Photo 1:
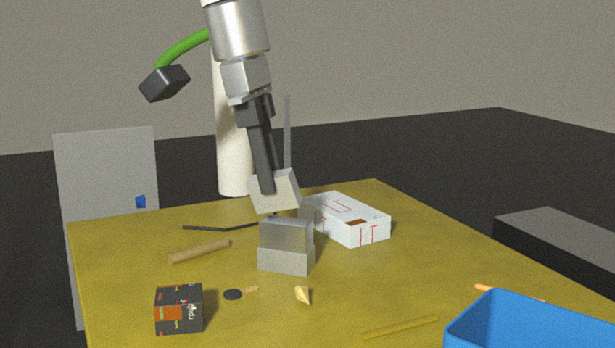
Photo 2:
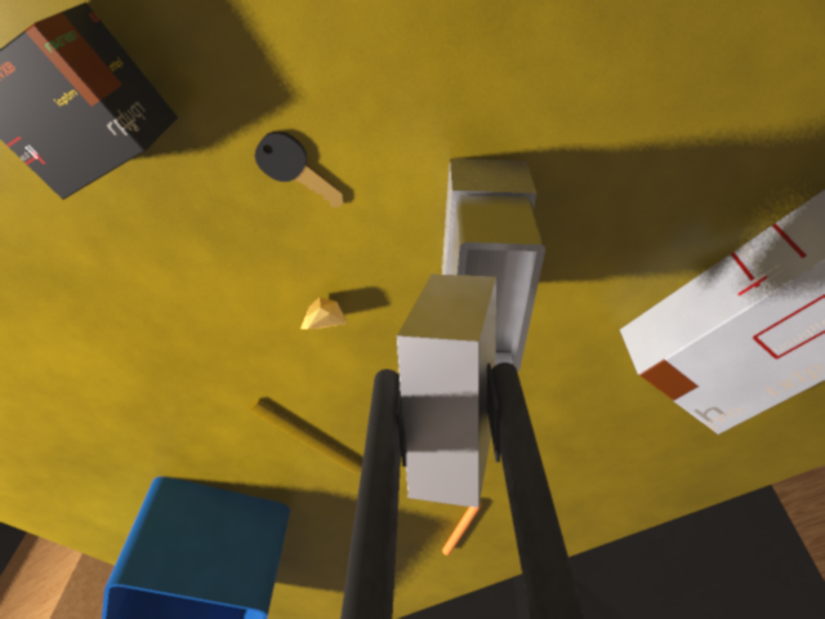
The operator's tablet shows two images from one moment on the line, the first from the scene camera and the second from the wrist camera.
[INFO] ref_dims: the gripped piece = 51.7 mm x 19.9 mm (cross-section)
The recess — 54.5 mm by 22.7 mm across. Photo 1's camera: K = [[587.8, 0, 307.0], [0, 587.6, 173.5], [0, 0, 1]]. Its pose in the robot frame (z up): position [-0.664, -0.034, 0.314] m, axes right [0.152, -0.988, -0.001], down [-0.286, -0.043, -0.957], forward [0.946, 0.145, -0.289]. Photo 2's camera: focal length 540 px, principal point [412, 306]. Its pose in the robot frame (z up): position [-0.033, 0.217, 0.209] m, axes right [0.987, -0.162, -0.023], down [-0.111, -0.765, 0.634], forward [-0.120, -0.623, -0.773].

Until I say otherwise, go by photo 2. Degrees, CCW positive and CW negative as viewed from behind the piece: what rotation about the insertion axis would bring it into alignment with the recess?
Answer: -6°
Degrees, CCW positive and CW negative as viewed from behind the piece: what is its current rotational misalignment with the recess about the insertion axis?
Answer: 6°
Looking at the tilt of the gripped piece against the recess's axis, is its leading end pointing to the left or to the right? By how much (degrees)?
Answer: 10° right
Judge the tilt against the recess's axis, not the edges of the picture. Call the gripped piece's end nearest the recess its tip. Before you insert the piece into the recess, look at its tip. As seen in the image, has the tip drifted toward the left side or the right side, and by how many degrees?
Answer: The right side, 10 degrees
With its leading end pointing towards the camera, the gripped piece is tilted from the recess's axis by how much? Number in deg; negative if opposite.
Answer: -16
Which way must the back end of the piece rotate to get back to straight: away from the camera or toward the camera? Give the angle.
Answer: Away from the camera, 16°
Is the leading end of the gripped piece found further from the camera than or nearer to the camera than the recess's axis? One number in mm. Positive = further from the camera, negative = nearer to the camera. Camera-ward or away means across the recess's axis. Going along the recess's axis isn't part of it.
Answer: -5
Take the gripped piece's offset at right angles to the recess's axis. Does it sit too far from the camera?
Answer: No.
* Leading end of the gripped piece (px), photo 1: [280, 206]
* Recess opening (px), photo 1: [286, 221]
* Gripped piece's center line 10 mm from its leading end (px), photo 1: [277, 199]
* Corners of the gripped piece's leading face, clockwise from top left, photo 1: [261, 205], [302, 198], [299, 207], [257, 214]
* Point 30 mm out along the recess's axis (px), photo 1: [285, 197]
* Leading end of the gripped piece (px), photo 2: [464, 349]
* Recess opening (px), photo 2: [492, 313]
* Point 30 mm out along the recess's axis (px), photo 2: [501, 375]
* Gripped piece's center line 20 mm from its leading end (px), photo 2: [454, 382]
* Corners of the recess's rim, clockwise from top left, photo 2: [467, 249], [536, 251], [513, 368], [455, 366]
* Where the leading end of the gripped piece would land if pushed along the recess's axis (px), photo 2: [461, 307]
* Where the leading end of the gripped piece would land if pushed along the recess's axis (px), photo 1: [280, 224]
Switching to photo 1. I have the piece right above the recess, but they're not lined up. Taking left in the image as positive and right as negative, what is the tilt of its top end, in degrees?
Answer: 17°
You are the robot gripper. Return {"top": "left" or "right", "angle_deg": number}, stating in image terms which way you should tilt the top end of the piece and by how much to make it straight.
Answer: {"top": "right", "angle_deg": 17}
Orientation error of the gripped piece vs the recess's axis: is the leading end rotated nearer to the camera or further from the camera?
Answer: Further
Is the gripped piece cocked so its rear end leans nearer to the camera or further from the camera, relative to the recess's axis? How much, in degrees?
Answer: 7° nearer
